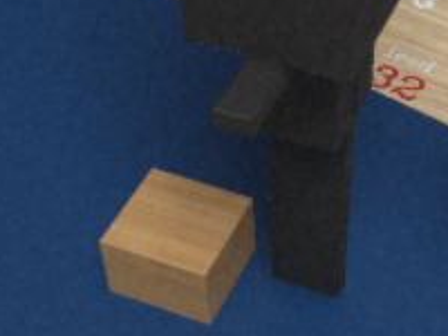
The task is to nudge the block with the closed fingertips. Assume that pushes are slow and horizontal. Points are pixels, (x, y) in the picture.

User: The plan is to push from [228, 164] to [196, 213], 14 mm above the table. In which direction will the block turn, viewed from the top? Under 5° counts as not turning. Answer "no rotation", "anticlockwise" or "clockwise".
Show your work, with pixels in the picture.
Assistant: In the picture, it goes mostly down.
The center of mass is at [180, 245]. Projected to the push's height, it's at [180, 240].
The push's line passes through the center of mass.
Pushing down, through the center of mass, slides it with almost no turn.
Answer: no rotation
